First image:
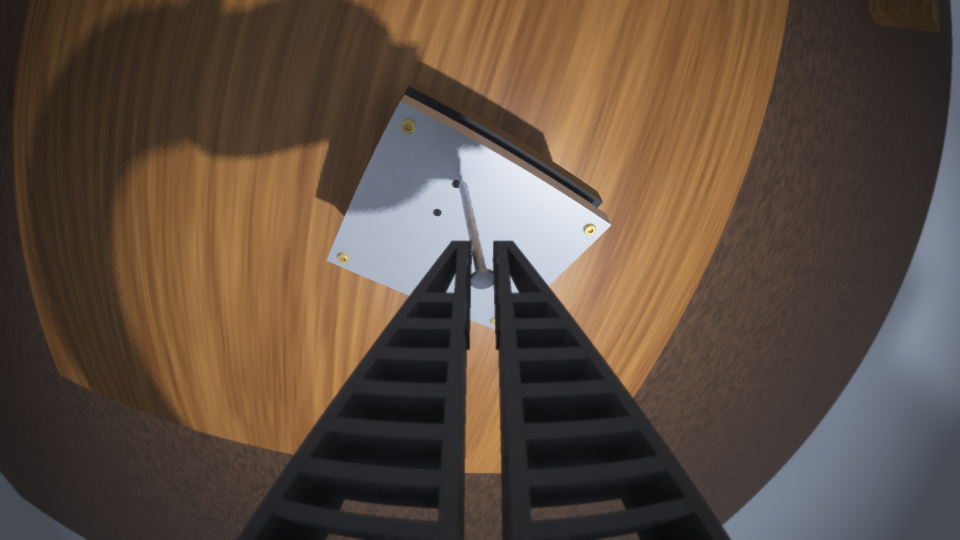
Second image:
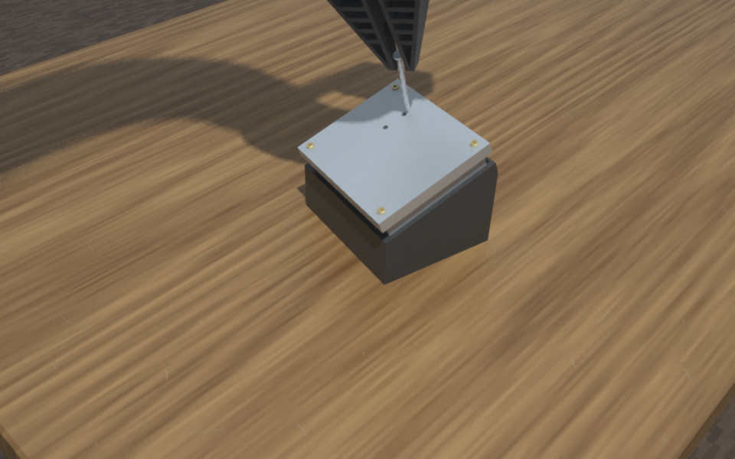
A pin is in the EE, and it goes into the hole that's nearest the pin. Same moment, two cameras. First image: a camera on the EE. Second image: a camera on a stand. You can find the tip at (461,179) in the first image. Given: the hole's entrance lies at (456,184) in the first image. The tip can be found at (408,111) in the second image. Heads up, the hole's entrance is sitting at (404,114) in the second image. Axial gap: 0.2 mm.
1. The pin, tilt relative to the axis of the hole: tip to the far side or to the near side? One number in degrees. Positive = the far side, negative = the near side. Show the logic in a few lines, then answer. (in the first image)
Tip at (461,179)
30 mm back along its center line: (475,245)
If it were straight, that would be at (456,240)
The difference has a component of 4.1 px to the far side
At about 3.24 px/mm, that's 4.1 / 3.24 = 1.3 mm
Its back end leans asin(1.3 / 30) = 2° that way, so its tip points to the near side
Final answer: -2

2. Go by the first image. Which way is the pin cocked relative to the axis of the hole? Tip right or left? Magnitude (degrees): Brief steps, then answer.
Tip at (461,179)
30 mm back along its center line: (475,245)
If it were straight, that would be at (456,240)
The difference has a component of 19.7 px right
At about 4.18 px/mm, that's 19.7 / 4.18 = 4.7 mm
Its back end leans asin(4.7 / 30) = 9° that way, so its tip points left
Final answer: Left, 9°

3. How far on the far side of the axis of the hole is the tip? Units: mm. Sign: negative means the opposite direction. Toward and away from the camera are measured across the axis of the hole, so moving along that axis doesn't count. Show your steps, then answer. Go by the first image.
The first image: tip at (461,179), hole at (456,184)
The second image: tip at (408,111), hole at (404,114)
Let g be the gap along the axis, d the offset away from the first image's camera, and s the offset to the right in the first image
s ≈ 1.5 mm
In the first image it looks -1.7 mm out along the axis: 0.5 g + 0.86 d - 0.01 s = -1.7
In the second image it looks 0.6 mm out along the axis: 0.76 g - 0.49 d - 0.41 s = 0.6
Solving: g = 0.2 mm, d = -2.1 mm
Final answer: -2.1

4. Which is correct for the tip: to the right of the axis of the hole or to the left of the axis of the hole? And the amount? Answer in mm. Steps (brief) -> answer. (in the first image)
Tip at (461,179), hole at (456,184)
Gap along the axis ≈ 0.2 mm
Pushed straight in, it lands at (461,178)
Its miss has a component of 4.8 px right
Scale that way ≈ 3.28 px/mm
Offset = 4.8 / 3.28 = 1.5 mm
Final answer: Right, 1.5 mm
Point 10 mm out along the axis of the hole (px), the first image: (454,201)
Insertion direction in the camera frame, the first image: [0.00, -0.69, 0.73]
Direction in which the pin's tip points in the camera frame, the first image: [-0.15, -0.72, 0.68]
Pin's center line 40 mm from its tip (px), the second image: (398,56)
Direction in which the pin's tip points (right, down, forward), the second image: [0.16, 0.55, 0.82]
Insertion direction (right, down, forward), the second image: [0.27, 0.62, 0.73]
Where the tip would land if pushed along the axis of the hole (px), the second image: (408,112)

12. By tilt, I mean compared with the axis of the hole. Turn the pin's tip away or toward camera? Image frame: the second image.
toward

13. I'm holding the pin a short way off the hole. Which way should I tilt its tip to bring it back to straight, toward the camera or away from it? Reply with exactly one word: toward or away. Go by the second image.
toward
